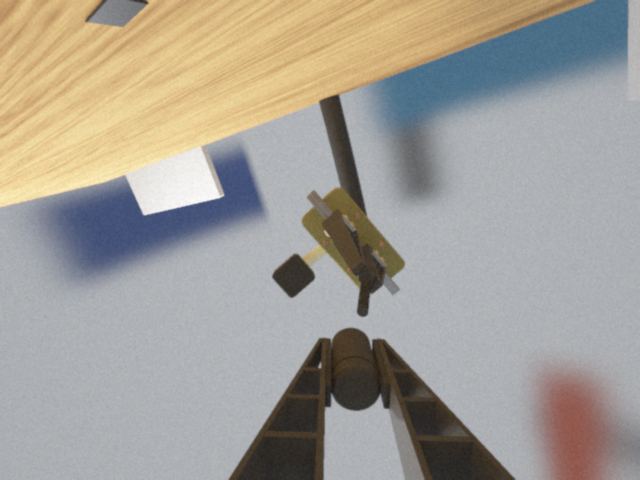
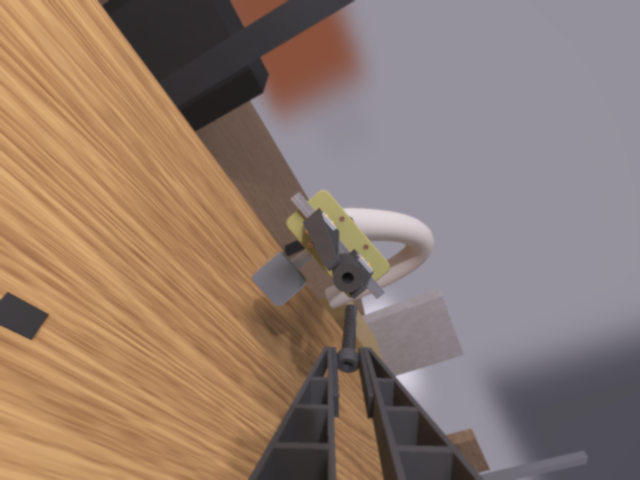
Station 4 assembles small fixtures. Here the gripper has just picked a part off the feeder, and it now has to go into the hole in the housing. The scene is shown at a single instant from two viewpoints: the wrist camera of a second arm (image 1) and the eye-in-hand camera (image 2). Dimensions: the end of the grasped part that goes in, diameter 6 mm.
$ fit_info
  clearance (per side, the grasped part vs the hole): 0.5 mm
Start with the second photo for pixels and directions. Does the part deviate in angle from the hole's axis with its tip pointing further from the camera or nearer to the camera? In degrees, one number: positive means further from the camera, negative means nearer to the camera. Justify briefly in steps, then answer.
Tip at x=351, y=308
30 mm back along its center line: x=348, y=354
If it were straight, that would be at x=356, y=335
The difference has a component of 18.5 px further from the camera
At about 2.28 px/mm, that's 18.5 / 2.28 = 8.1 mm
Its tail end leans asin(8.1 / 30) = 16° that way, so its tip points nearer to the camera
Answer: -16
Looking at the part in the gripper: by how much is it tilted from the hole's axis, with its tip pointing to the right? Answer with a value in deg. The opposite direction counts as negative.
+10
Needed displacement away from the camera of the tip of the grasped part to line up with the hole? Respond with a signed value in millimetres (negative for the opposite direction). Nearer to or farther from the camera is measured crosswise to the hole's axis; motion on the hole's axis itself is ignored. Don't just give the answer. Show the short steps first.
The second photo: tip at x=351, y=308, hole at x=347, y=278
The first photo: tip at x=362, y=312, hole at x=350, y=345
Let g be the gap along the axis, d the offset away from the second photo's camera, and s the offset to the right in the second photo
s ≈ -1.7 mm
In the second photo it looks 15.0 mm out along the axis: 0.28 g + 0.96 d + 0.02 s = 15.0
In the first photo it looks 15.1 mm out along the axis: 0.48 g + 0.31 d - 0.82 s = 15.1
Solving: g = 22.7 mm, d = 9.0 mm
Answer: -9.0
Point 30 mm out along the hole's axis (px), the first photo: x=347, y=317
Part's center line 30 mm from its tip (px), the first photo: x=366, y=279
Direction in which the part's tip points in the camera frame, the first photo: [-0.19, 0.44, -0.88]
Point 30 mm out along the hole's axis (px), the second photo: x=351, y=295
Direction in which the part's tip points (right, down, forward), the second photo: [0.13, -0.44, 0.89]
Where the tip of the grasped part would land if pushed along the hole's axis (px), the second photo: x=348, y=293
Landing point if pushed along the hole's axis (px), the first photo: x=367, y=333
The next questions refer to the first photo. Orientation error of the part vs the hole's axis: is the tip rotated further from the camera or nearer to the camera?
Further
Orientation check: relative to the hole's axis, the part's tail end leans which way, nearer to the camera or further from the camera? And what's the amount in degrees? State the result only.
Nearer, 14°
